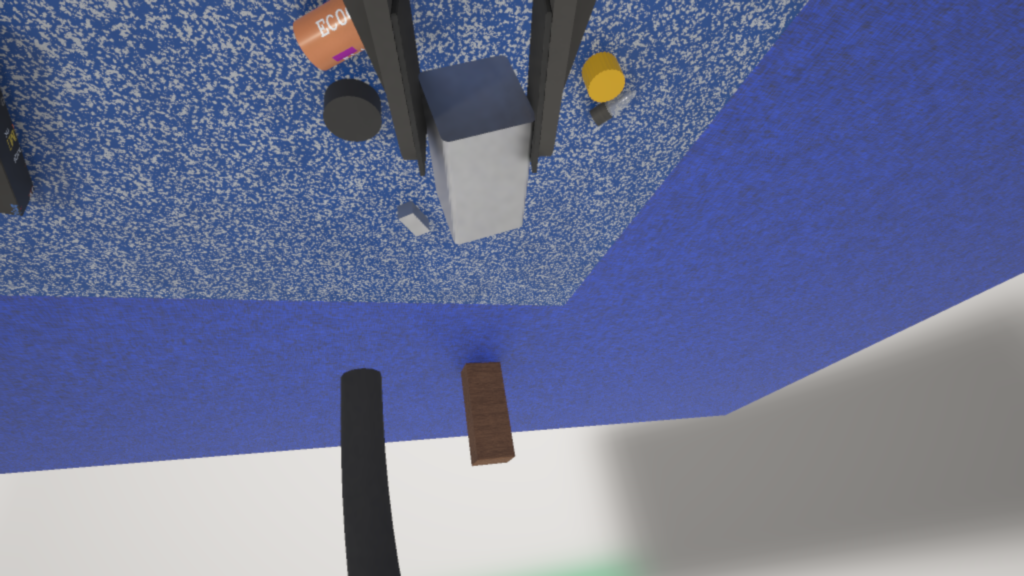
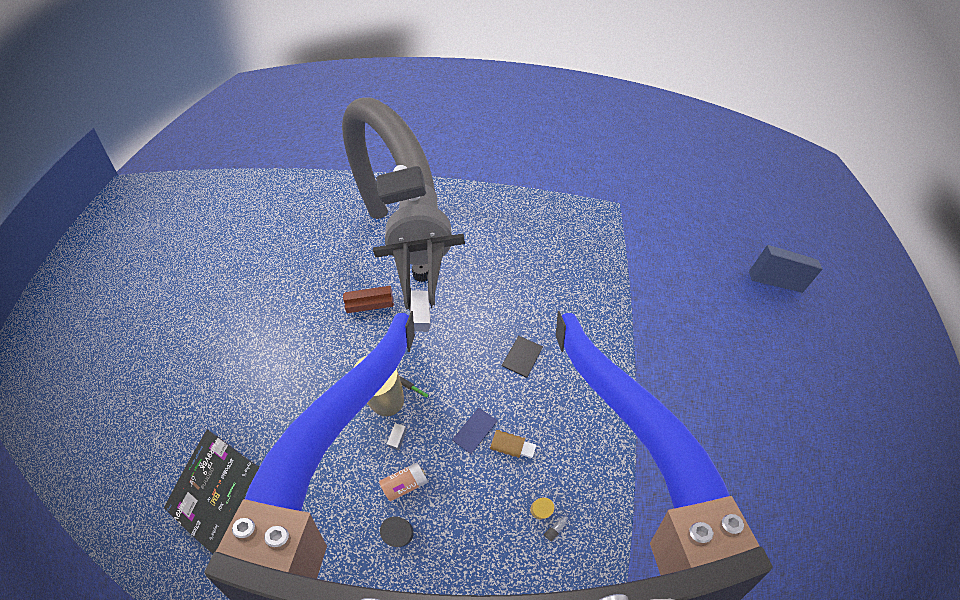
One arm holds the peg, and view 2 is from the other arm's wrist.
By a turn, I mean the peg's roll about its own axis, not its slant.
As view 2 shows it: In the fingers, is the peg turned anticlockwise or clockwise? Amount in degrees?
Clockwise, 16°
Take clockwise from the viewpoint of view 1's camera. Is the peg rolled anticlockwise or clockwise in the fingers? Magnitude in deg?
Anticlockwise, 16°
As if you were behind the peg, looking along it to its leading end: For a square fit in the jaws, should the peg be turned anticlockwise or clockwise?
Clockwise
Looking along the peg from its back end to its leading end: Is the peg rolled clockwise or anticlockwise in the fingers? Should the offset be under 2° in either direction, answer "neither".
Anticlockwise
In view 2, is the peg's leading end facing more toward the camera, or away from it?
Toward
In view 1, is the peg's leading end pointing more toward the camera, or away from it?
Away
